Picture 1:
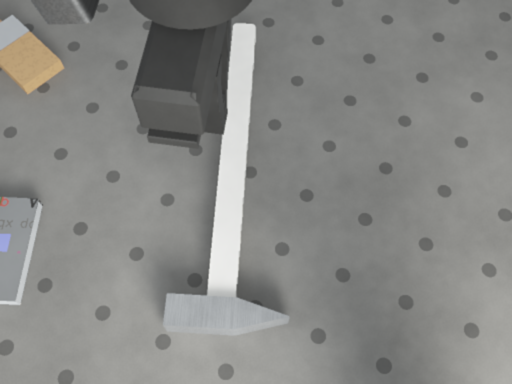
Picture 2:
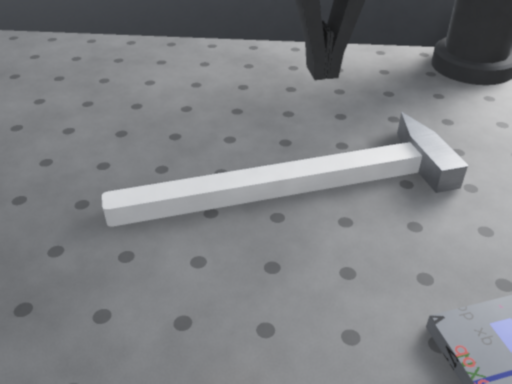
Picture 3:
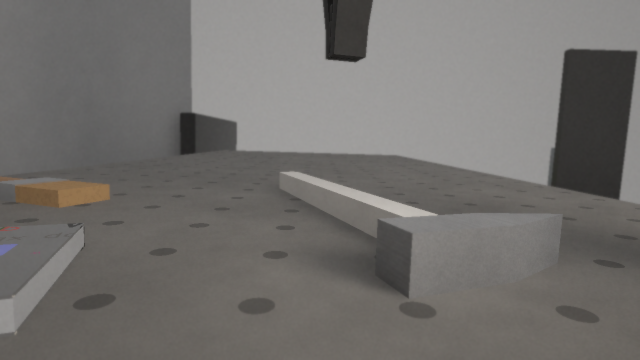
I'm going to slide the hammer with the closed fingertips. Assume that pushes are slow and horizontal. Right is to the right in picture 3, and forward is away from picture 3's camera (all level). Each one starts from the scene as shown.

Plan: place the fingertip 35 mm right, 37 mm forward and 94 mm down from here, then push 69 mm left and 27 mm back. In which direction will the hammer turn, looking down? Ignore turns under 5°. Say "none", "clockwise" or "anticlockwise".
anticlockwise

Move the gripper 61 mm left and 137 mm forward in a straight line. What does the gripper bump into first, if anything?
Nothing

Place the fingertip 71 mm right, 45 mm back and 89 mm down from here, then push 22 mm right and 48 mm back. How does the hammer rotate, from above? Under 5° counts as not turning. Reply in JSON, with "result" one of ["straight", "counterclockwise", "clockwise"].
{"result": "clockwise"}

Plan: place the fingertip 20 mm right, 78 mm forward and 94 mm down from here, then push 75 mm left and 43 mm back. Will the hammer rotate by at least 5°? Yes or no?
Yes

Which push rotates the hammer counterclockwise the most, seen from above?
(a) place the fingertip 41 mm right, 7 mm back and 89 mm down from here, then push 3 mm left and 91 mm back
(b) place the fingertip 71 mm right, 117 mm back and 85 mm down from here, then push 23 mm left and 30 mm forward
(a)

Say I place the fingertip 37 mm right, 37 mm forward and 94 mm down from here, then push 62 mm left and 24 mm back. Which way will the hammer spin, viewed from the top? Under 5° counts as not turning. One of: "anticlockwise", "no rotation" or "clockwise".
anticlockwise
